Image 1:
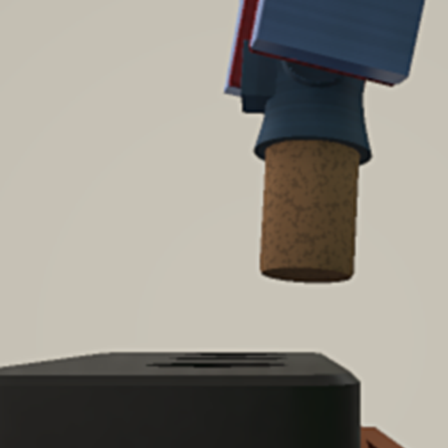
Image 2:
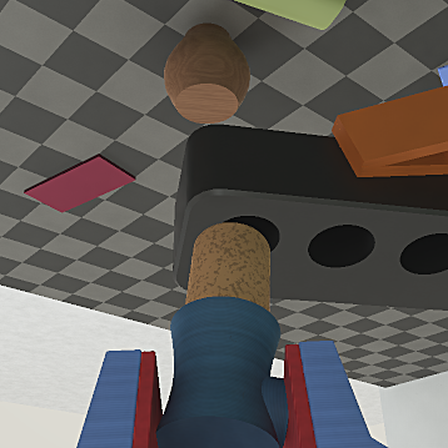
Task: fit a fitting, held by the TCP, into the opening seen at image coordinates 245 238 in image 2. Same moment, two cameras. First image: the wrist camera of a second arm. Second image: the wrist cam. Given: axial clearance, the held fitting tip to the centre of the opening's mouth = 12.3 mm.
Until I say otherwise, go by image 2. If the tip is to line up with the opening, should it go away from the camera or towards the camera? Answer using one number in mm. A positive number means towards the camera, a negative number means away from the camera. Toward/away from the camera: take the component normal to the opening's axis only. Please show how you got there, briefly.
Image 2: tip at (232, 248), opening at (245, 238)
Image 1: tip at (306, 275), opening at (235, 354)
Let g be the gap along the axis, d the offset away from image 2's camera, and s the offset to the right in image 2
s ≈ -3.0 mm
In image 2 it looks 1.7 mm out along the axis: 0.77 g + 0.64 d + 0.01 s = 1.7
In image 1 it looks 11.2 mm across the axis (right is positive): -0.98 d + 0.19 s = 11.2
Solving: g = 12.2 mm, d = -12.0 mm
Final answer: -12.0
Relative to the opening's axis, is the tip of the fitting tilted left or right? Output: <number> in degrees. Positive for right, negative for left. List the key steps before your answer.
Tip at (232, 248)
30 mm back along its center line: (221, 385)
If it were straight, that would be at (240, 392)
The difference has a component of 19.1 px left
At about 6.18 px/mm, that's 19.1 / 6.18 = 3.1 mm
Its back end leans asin(3.1 / 30) = 6° that way, so its tip points right
Final answer: 6
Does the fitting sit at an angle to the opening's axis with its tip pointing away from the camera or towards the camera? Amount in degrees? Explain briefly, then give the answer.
If it were straight, the fitting would be seen about 51° from end-on
It's seen about 47° from end-on
Its back end leans 51 - 47 = 4° towards the camera, so its tip points away from the camera
Final answer: Away, 4 deg
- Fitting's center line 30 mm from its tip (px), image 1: (315, 93)
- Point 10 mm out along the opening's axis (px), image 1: (235, 288)
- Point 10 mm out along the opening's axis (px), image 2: (248, 274)
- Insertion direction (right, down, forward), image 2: [-0.05, -0.67, 0.74]
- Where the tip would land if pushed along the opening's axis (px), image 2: (229, 203)
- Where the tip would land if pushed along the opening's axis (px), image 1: (306, 353)
